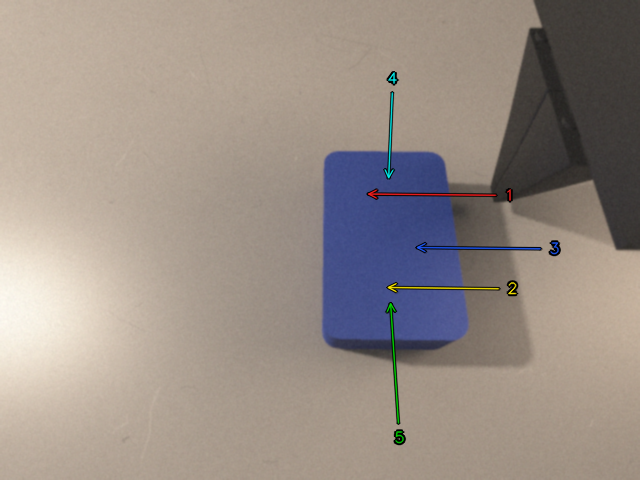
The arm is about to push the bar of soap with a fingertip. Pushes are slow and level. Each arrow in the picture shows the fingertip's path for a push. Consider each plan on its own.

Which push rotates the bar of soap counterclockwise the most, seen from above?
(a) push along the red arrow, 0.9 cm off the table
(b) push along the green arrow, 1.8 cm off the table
(a)
